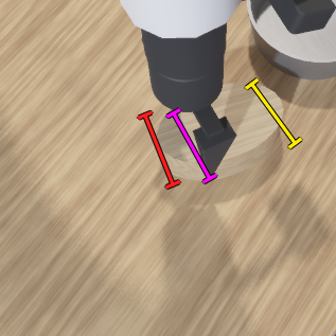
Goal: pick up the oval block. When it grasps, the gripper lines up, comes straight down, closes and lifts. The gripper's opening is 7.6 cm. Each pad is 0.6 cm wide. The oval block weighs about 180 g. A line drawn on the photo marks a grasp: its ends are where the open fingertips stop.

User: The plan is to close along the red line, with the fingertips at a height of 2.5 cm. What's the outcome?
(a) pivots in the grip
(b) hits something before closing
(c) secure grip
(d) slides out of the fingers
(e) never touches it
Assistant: d
